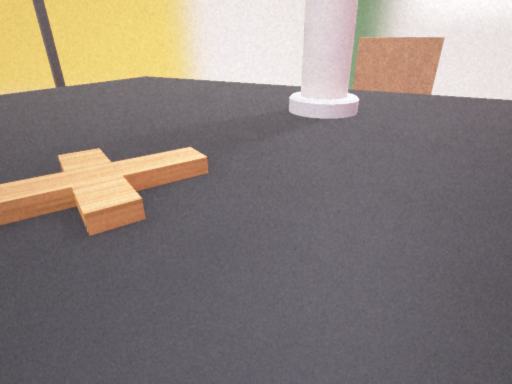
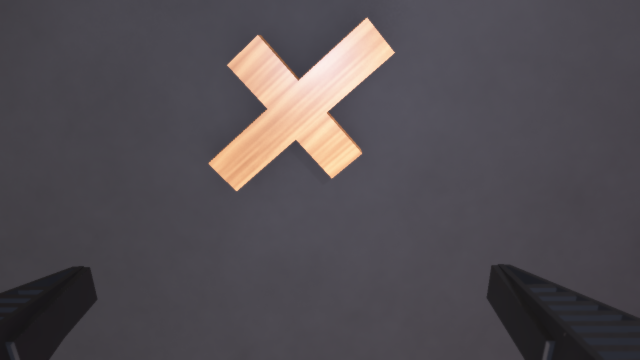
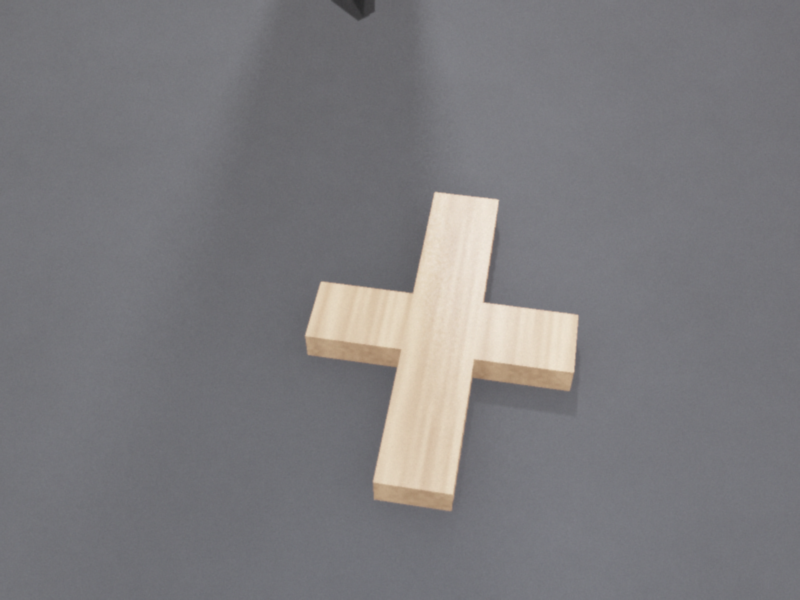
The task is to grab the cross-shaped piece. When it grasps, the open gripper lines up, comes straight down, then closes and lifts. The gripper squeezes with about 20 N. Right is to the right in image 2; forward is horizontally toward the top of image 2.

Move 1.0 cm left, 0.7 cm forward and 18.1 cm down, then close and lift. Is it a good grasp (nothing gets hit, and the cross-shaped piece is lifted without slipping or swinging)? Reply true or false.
true

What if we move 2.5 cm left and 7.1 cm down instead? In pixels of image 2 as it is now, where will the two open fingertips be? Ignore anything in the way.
(125, 190) and (370, 188)

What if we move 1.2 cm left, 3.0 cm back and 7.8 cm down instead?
(169, 242) and (392, 240)

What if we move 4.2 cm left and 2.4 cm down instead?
(5, 241) and (331, 239)

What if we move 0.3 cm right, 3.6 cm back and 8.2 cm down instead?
(203, 249) and (421, 248)
